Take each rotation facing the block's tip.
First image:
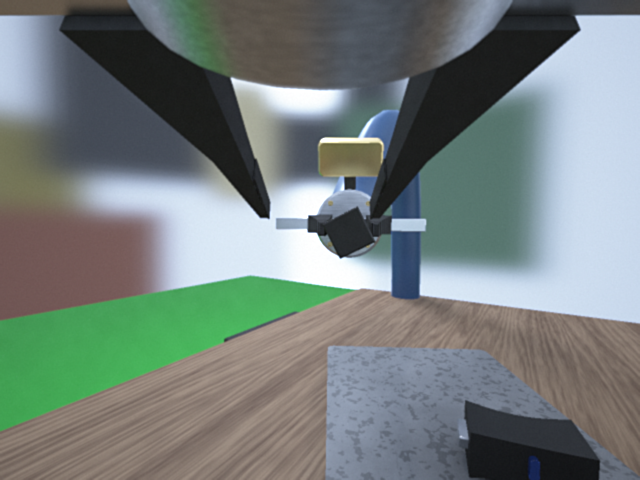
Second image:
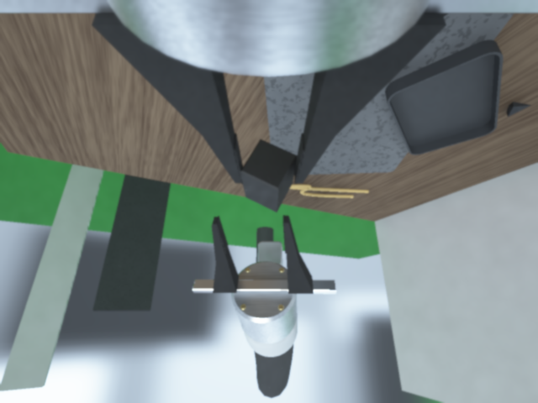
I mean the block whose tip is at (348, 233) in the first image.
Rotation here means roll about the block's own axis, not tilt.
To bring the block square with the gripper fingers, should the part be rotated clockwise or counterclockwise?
Clockwise
